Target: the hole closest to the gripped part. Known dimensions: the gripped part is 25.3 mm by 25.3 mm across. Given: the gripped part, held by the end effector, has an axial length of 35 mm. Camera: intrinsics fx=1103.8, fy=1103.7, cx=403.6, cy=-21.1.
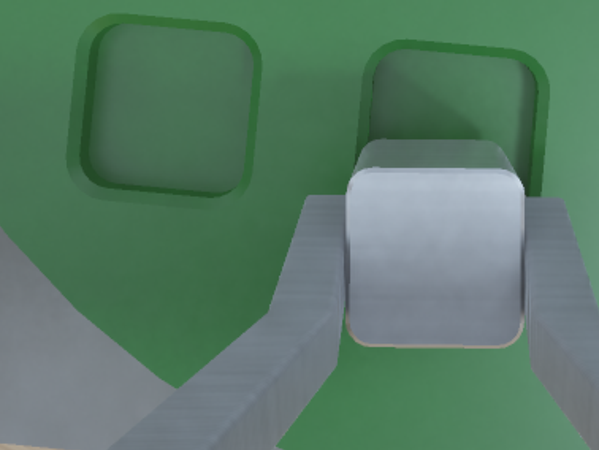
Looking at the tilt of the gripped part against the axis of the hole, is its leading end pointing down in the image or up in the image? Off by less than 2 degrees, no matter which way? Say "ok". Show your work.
Leading end at (432, 212)
30 mm back along its center line: (434, 251)
If it were straight, that would be at (434, 251)
The difference has a component of 0.0 px up in the image
At about 6.91 px/mm, that's 0.0 / 6.91 = 0.0 mm
Its tail end leans asin(0.0 / 30) = 0° that way
Answer: ok
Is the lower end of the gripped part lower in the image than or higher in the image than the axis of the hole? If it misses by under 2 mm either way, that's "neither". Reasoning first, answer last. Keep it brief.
Leading end at (432, 212), hole at (451, 137)
Gap along the axis ≈ 0.1 mm
Pushed straight in, it lands at (432, 212)
Its miss has a component of 74.5 px down in the image
Scale that way ≈ 5.81 px/mm
Offset = 74.5 / 5.81 = 12.8 mm
Answer: lower
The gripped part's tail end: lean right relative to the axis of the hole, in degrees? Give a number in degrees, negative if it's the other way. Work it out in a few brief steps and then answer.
Leading end at (432, 212)
30 mm back along its center line: (434, 251)
If it were straight, that would be at (434, 251)
The difference has a component of 0.0 px left
At about 6.88 px/mm, that's 0.0 / 6.88 = 0.0 mm
Its tail end leans asin(0.0 / 30) = 0° that way
Answer: 0
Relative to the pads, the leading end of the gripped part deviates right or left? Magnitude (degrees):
1 degree left
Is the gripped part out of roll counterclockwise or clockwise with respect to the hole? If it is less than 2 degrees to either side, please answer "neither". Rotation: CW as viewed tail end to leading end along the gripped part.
counterclockwise
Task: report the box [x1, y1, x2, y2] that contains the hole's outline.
[360, 46, 542, 229]
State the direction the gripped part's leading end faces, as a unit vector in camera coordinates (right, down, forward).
[0.01, 0.02, 1.00]
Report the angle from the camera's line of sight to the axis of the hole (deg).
7
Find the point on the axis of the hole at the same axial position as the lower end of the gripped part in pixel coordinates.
(451, 138)
